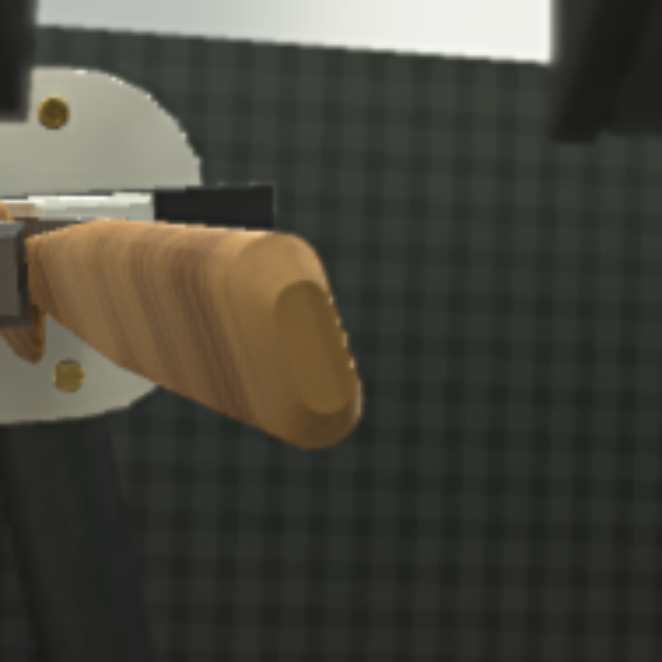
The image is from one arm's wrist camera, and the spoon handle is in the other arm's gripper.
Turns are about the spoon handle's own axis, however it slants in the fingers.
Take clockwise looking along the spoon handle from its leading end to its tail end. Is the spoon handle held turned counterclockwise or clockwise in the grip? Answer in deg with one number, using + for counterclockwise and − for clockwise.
16

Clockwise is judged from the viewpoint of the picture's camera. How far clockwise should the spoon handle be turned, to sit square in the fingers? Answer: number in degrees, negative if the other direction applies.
16
